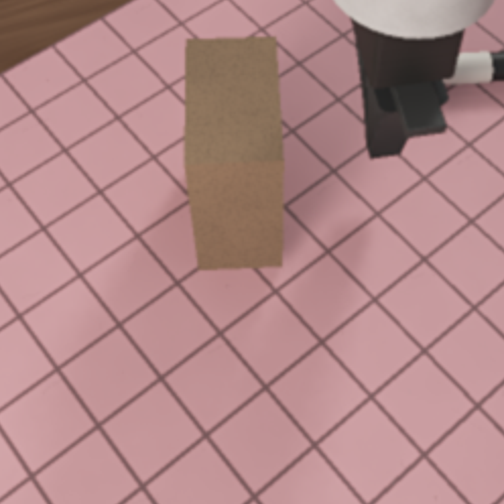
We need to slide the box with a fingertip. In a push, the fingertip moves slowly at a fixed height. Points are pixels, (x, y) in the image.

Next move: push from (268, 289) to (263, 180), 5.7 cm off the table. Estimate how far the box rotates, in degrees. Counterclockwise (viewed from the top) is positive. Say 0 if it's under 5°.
12
